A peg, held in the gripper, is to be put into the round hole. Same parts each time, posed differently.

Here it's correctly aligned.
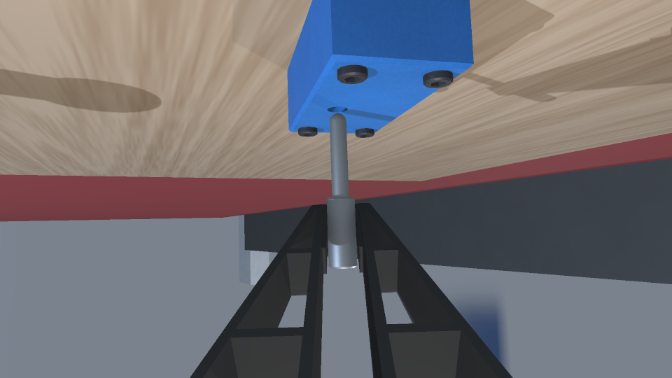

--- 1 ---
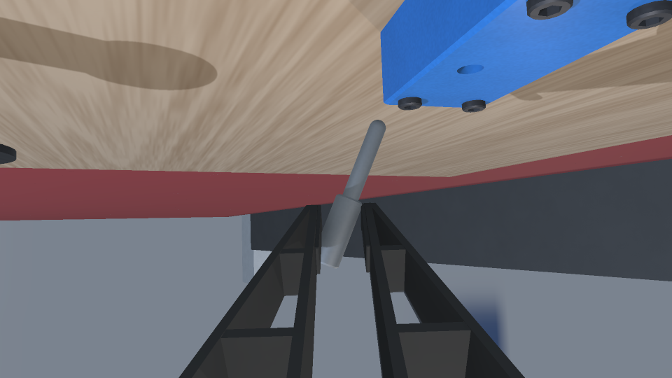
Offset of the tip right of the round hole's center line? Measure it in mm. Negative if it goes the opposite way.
-22.2

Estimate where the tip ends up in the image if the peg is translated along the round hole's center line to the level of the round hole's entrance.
(379, 103)

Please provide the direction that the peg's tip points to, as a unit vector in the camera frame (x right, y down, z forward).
[0.36, -0.93, 0.10]

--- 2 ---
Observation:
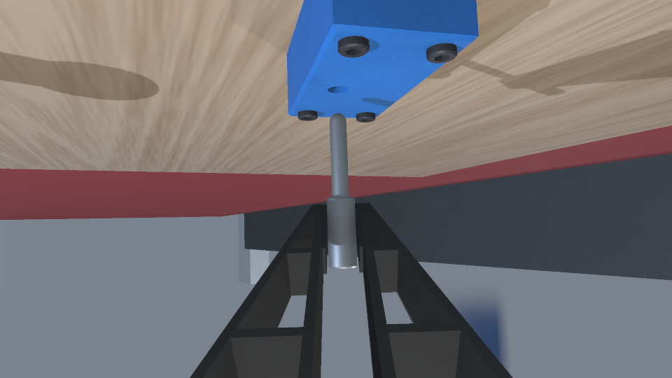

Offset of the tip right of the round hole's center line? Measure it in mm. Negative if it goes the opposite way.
-0.3

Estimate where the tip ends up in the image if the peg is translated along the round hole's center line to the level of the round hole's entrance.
(336, 93)

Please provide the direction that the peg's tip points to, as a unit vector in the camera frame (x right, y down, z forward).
[-0.03, -1.00, 0.09]

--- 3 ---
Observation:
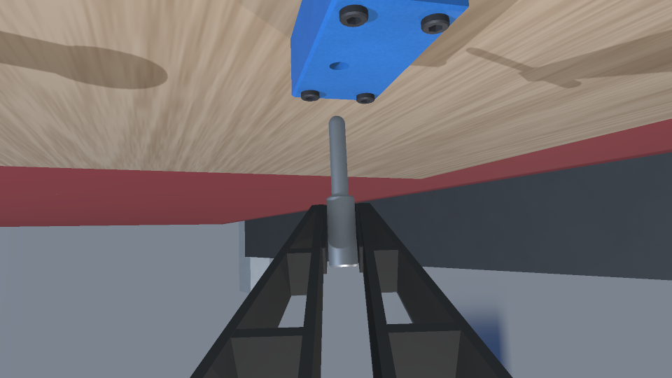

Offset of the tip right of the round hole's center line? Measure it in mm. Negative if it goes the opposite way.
-1.3

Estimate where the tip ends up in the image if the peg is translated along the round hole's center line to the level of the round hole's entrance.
(334, 66)

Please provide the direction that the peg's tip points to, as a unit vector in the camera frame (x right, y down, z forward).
[-0.04, -0.98, 0.20]

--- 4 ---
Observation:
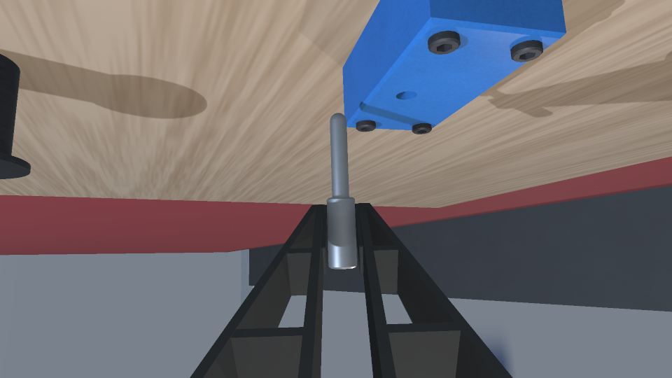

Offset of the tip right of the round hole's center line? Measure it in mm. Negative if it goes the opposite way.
-18.8

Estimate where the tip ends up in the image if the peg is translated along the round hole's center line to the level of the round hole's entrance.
(337, 100)

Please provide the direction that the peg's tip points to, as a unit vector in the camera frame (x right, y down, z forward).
[-0.03, -1.00, 0.07]

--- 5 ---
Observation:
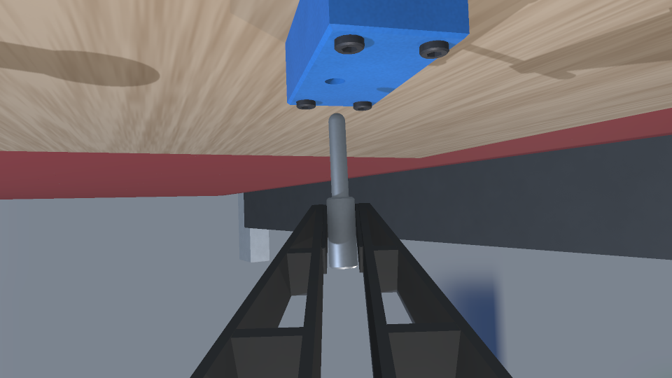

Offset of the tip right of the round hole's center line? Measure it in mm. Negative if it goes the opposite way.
+0.1

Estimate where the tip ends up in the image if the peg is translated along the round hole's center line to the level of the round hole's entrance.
(335, 80)

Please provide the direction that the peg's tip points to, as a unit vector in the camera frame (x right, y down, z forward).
[-0.05, -1.00, 0.08]

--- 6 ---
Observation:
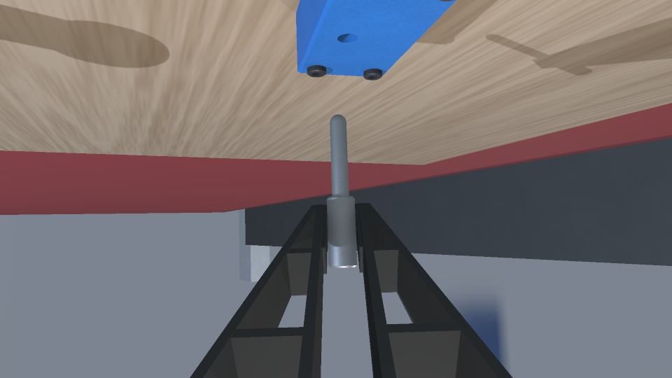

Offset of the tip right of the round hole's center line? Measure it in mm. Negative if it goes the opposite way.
-3.5

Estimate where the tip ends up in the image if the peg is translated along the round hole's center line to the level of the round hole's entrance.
(335, 42)

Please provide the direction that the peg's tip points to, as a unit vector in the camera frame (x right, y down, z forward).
[-0.03, -0.99, 0.15]

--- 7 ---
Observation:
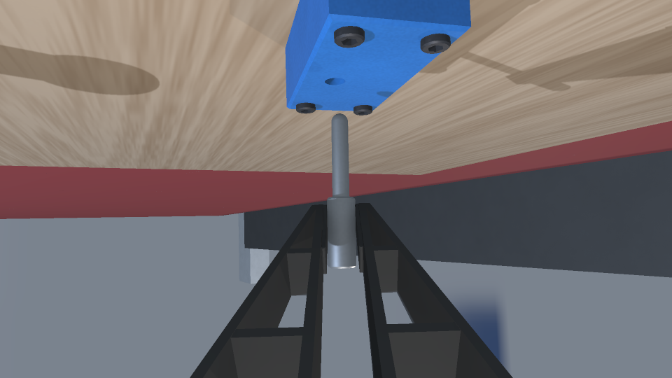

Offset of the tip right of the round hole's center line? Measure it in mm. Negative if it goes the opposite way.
+0.9

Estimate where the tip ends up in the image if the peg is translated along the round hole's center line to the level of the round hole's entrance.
(338, 83)

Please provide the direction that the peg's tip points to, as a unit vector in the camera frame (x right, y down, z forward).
[-0.02, -0.99, 0.11]
